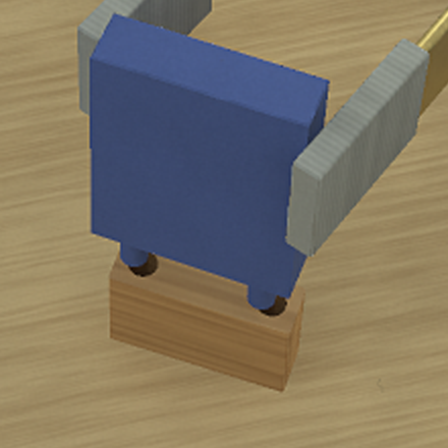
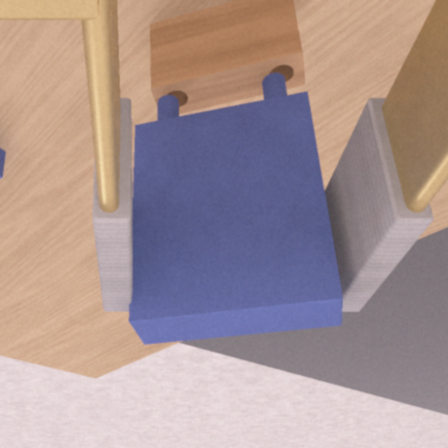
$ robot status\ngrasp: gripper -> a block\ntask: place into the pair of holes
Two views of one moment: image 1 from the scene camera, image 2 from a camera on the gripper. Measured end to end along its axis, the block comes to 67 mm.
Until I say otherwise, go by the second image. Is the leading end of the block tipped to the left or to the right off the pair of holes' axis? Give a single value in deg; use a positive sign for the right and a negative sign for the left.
1

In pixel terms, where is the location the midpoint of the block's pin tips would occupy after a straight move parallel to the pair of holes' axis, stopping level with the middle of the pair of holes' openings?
(219, 88)

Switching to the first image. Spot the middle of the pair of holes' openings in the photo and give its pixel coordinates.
(207, 283)

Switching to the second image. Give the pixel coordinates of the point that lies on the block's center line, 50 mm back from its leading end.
(230, 253)

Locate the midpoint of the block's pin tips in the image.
(219, 91)

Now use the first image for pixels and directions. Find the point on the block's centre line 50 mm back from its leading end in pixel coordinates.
(206, 126)

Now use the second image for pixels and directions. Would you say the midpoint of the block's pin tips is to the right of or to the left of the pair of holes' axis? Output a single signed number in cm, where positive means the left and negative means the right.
0.2

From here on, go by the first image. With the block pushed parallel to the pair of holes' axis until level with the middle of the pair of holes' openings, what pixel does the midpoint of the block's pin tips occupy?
(197, 279)

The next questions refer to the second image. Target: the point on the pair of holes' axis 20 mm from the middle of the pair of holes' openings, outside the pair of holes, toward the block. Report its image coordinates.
(233, 147)

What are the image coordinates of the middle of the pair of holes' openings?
(227, 87)

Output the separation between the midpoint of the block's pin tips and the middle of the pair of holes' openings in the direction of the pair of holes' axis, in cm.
0.1 cm

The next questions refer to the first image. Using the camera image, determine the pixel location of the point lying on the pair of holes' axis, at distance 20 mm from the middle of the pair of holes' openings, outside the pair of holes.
(209, 230)

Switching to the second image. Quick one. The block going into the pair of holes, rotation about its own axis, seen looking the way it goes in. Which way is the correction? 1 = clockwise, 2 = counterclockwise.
2

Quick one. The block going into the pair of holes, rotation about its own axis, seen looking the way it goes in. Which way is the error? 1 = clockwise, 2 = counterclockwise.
1

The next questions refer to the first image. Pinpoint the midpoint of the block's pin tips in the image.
(197, 277)

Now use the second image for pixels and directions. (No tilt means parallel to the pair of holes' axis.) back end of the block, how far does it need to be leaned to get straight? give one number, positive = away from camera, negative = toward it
+3°

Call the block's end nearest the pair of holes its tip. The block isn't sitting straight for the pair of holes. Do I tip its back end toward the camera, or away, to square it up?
Away

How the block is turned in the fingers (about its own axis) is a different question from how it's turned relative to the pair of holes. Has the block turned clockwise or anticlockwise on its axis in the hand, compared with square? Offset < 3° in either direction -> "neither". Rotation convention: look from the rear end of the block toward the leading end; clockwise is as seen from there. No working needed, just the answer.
Anticlockwise

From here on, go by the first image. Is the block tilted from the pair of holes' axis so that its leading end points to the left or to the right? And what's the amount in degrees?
0°

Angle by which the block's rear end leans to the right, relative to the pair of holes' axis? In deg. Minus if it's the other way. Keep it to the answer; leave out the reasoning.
0
